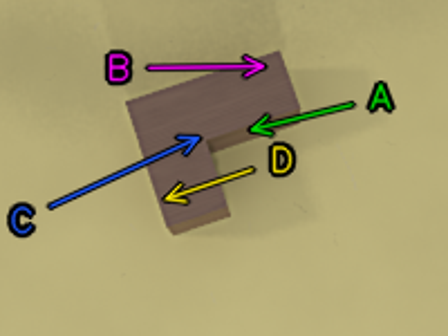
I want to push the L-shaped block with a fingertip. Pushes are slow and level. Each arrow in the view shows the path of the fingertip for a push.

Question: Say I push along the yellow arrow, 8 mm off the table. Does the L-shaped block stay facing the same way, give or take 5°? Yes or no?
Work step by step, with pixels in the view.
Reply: The push goes from (252, 169) to (166, 198).
In the view, it goes mostly left.
The center of mass is at (207, 135). Projected to the push's height, it's at (208, 139).
The push's line passes below the center of mass.
Pushing left, below the center of mass, turns it clockwise.
Answer: No
